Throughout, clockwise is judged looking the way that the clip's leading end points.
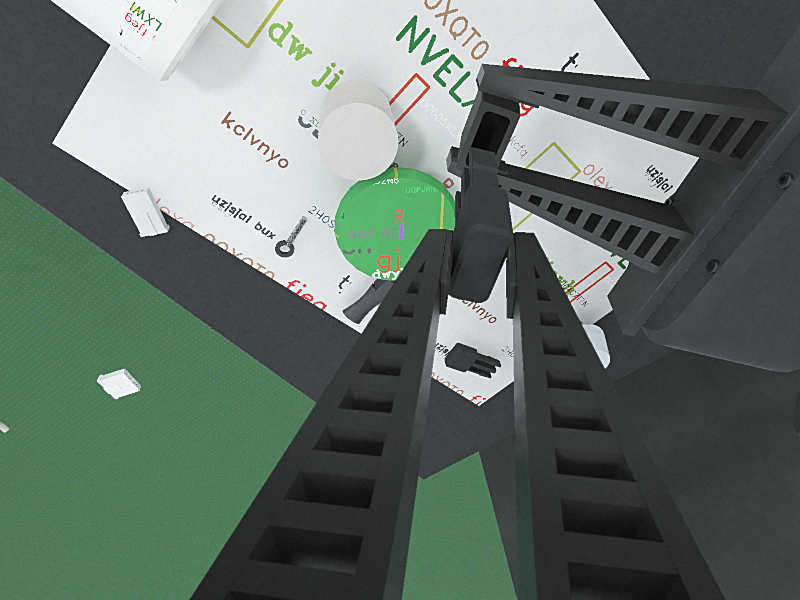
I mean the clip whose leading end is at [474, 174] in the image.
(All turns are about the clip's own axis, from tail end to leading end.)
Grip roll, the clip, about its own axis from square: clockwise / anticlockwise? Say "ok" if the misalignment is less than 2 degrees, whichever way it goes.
Clockwise
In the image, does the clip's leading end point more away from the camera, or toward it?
Away
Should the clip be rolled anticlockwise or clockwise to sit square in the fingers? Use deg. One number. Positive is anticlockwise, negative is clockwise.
+14.7
